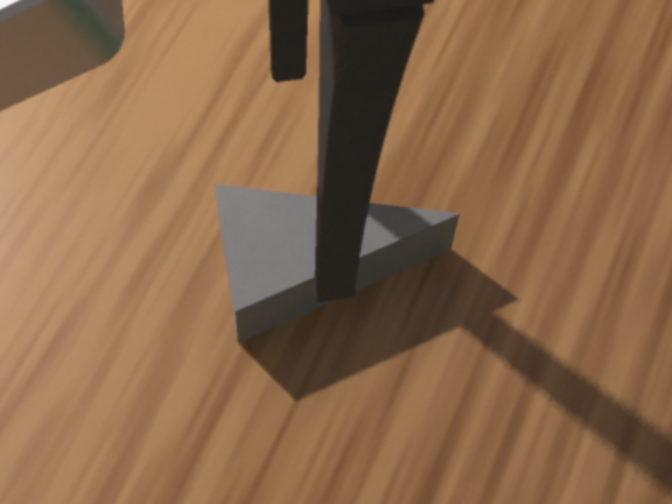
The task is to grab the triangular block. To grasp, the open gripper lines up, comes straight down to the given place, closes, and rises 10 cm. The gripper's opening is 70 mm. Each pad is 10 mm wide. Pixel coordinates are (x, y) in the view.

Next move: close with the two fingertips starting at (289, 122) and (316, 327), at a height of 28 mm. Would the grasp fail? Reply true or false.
true
